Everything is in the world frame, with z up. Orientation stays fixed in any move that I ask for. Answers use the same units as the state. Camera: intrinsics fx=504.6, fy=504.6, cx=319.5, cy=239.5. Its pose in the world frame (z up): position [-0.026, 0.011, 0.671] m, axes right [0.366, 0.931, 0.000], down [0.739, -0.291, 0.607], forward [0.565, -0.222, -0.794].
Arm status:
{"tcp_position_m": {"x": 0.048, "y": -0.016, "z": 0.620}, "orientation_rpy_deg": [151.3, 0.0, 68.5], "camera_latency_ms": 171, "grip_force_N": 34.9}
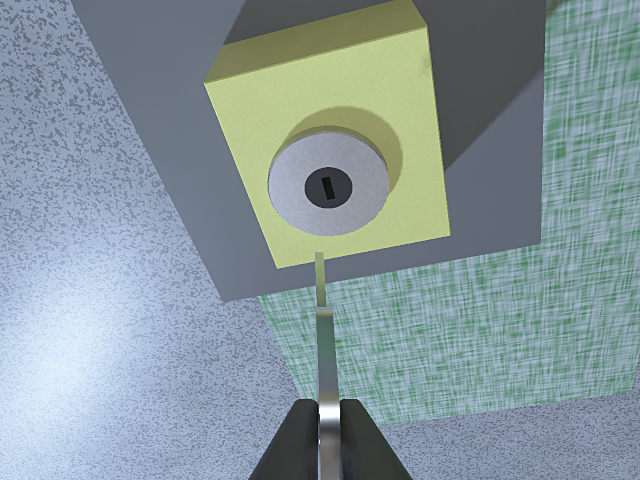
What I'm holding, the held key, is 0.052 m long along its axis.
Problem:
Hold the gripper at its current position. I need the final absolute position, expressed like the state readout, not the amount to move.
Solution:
{"x": 0.048, "y": -0.016, "z": 0.620}

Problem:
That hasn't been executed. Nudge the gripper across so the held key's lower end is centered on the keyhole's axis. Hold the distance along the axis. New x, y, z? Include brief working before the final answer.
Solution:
Now at {"x": 0.048, "y": -0.016, "z": 0.620}
Move by {"x": -0.005, "y": 0.005, "z": 0.000}
x: 0.048 - 0.005 = 0.043
y: -0.016 + 0.005 = -0.011
z: 0.620 + 0.000 = 0.620
So: {"x": 0.043, "y": -0.011, "z": 0.620}

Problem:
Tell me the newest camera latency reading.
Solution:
171 ms
